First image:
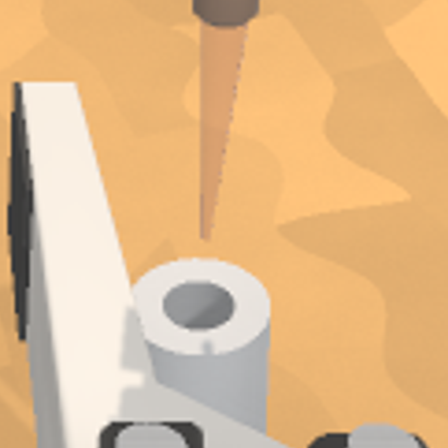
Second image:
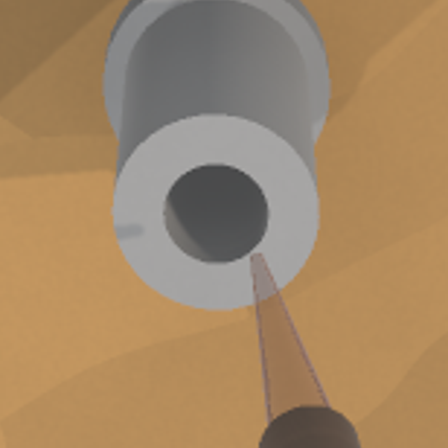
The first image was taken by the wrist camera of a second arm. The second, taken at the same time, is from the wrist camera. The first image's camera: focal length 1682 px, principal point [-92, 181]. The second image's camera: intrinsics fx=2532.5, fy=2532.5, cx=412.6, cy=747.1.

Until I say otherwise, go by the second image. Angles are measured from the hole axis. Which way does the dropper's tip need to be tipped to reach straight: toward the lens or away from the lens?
Away from the lens, by 3°.
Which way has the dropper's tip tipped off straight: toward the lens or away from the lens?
Toward the lens, by 3°.
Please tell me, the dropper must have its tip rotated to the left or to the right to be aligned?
To the right.
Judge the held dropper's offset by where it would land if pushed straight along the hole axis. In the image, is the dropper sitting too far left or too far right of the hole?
Right
